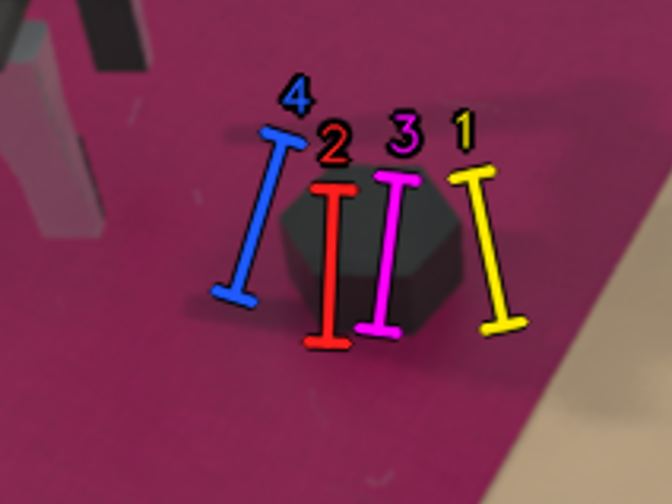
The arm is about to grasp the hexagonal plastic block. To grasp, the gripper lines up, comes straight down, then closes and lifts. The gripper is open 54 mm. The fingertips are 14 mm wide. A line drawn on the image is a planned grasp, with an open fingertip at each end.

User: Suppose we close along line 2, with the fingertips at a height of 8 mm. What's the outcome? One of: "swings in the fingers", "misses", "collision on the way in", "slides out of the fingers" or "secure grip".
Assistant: secure grip
